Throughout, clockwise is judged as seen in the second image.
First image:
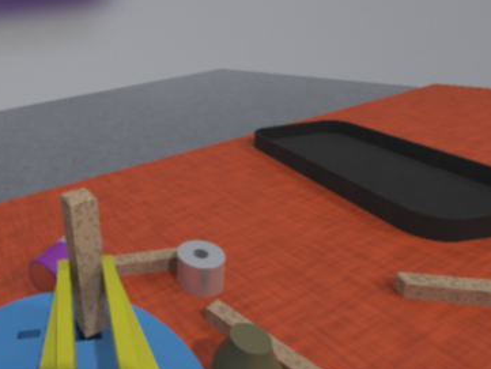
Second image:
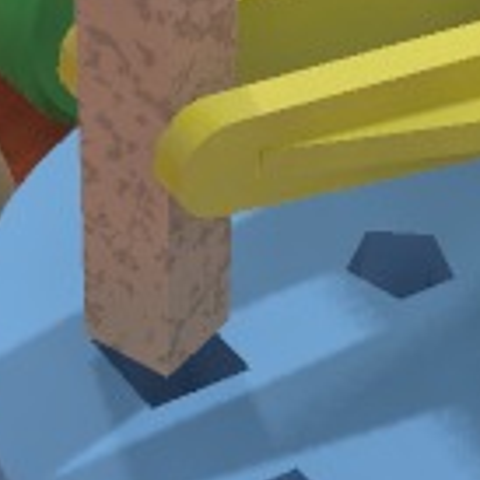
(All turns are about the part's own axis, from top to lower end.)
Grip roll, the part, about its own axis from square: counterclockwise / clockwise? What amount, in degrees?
counterclockwise, 21°
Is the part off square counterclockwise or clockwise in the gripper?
counterclockwise
